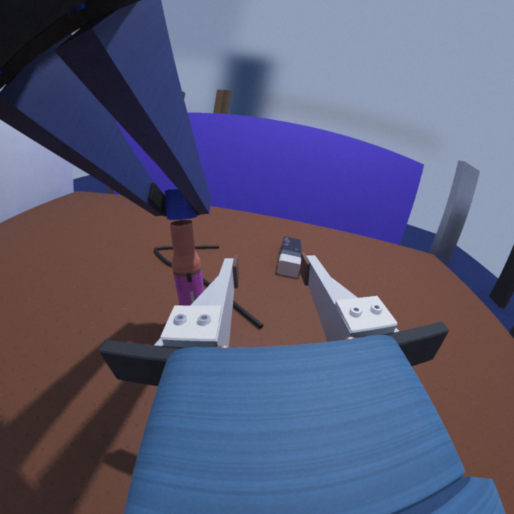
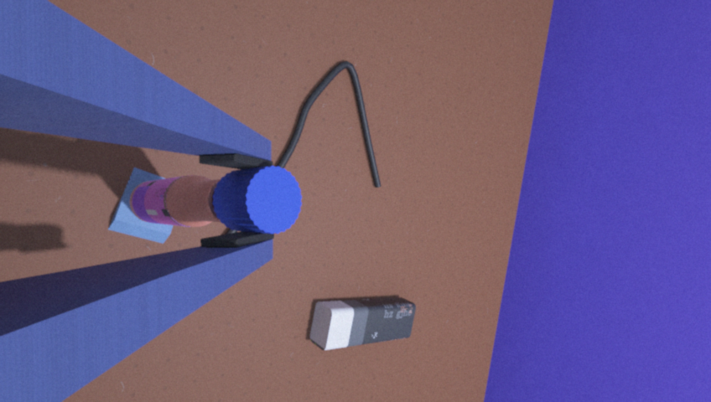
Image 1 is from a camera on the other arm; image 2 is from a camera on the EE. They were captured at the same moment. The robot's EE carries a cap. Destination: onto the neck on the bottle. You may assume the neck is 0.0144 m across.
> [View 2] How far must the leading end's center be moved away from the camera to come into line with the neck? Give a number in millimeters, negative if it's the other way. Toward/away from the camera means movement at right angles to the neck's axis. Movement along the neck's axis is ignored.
-3
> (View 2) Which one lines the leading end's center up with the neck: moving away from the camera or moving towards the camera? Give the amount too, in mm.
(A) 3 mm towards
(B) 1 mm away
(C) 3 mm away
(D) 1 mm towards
A
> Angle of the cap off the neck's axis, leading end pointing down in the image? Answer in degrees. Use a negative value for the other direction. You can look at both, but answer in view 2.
0
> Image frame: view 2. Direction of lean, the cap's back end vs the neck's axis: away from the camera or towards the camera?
Away
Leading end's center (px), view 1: [182, 217]
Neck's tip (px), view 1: [180, 222]
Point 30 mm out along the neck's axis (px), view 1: [176, 174]
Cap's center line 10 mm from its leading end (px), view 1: [181, 201]
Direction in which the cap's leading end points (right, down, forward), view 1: [0.00, 0.95, 0.32]
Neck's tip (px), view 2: [229, 200]
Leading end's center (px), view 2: [241, 200]
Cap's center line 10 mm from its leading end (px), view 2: [259, 200]
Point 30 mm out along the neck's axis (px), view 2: [279, 199]
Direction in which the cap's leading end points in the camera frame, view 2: [-0.73, 0.01, 0.68]
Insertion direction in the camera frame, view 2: [-0.67, 0.01, 0.74]
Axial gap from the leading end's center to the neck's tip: 3 mm
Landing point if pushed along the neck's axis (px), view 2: [237, 200]
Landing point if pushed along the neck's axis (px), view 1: [182, 221]
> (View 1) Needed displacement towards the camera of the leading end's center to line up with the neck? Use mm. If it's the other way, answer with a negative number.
3
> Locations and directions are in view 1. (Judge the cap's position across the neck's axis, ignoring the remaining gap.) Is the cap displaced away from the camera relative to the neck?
Yes
